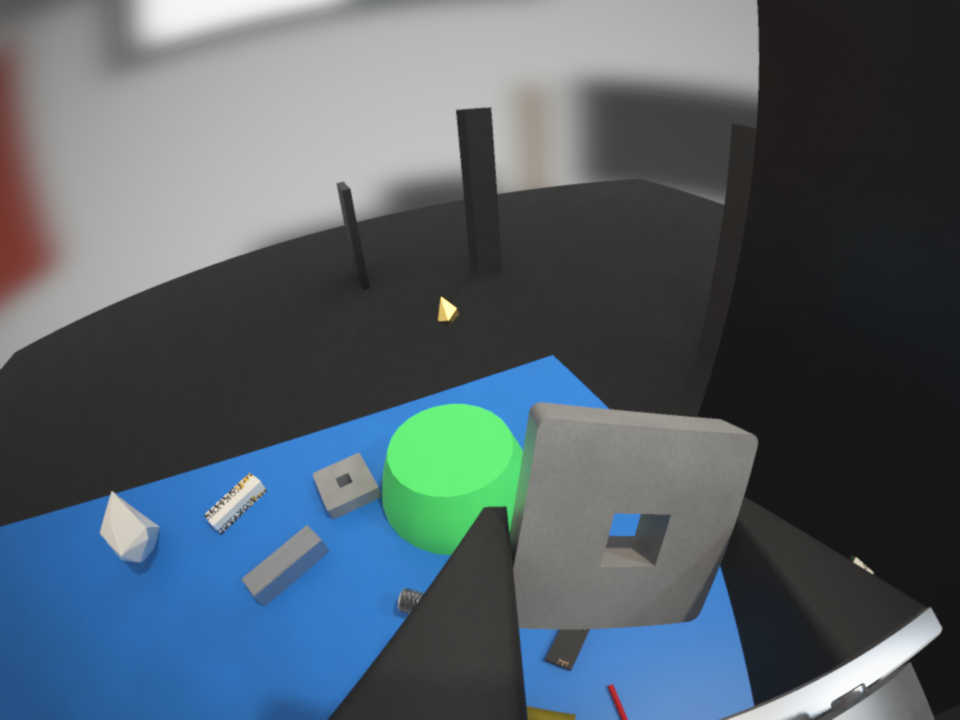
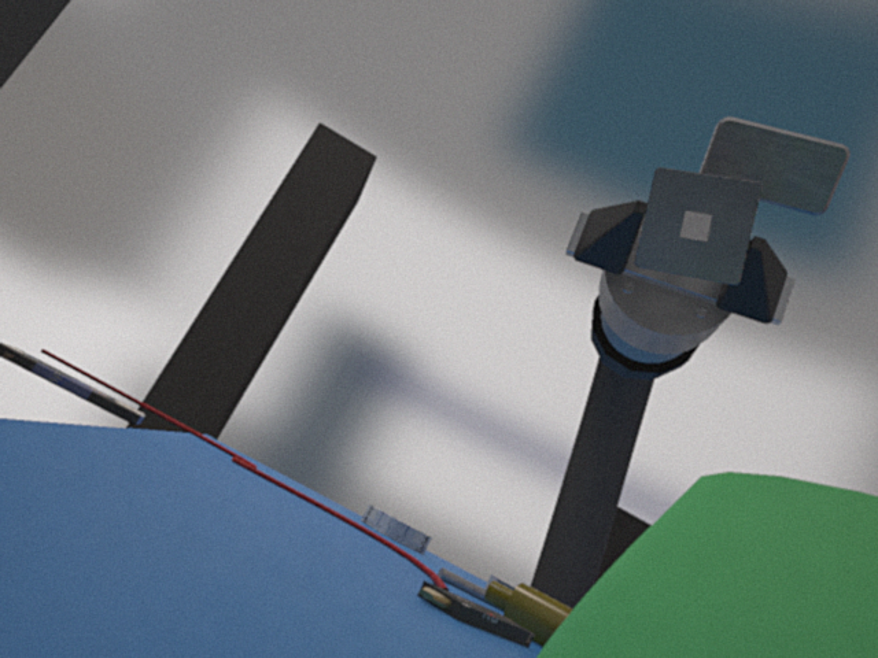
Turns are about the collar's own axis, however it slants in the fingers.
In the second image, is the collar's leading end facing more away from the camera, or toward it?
Toward
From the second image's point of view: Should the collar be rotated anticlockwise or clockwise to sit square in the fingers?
Clockwise
